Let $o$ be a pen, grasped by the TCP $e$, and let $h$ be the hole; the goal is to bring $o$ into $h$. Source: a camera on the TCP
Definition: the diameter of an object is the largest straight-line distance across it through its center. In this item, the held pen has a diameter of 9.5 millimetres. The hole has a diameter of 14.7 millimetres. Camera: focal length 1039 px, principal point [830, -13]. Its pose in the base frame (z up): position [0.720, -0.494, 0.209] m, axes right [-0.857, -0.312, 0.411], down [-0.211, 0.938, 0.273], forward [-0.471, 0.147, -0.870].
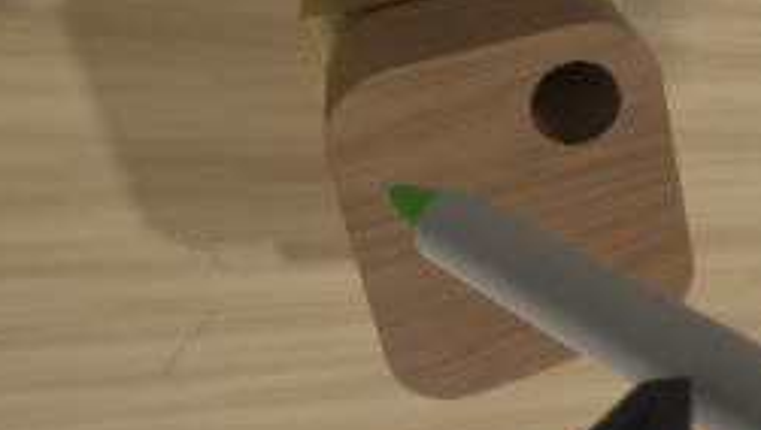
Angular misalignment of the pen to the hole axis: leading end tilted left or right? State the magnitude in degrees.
26.7° left
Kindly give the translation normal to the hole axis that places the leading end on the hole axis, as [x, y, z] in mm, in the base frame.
[-28.2, -9.7, 0.0]
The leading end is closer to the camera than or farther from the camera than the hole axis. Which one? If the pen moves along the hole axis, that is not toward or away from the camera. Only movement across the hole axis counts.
closer
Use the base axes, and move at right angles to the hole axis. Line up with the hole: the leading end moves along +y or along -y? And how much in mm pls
10 mm -y
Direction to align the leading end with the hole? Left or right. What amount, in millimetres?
29 mm right
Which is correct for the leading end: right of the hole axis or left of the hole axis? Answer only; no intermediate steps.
left
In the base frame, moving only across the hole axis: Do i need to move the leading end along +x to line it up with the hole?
no
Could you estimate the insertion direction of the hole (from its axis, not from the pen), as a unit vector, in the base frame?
[0.00, 0.00, -1.00]
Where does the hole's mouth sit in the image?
[576, 103]
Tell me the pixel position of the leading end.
[381, 185]
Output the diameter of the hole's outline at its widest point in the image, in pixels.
93
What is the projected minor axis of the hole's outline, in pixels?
81
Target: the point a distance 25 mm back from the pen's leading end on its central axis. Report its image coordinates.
[489, 247]
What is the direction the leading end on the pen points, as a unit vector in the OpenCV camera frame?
[-0.78, -0.19, 0.60]
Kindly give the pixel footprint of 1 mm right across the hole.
6.3
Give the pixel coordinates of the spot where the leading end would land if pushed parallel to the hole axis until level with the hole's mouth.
[377, 132]
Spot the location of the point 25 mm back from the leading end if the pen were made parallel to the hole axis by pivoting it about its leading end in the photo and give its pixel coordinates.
[389, 280]
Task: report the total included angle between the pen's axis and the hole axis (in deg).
27.0
